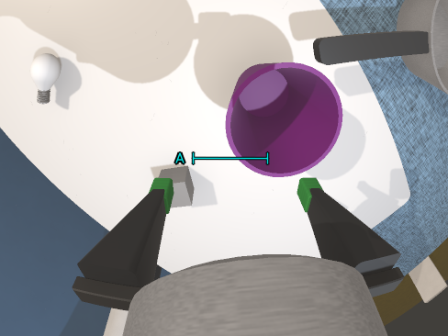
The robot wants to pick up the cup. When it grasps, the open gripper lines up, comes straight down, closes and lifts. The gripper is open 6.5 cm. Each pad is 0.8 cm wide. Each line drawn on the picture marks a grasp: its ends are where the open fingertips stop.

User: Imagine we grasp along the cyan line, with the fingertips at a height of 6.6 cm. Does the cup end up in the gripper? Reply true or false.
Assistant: false
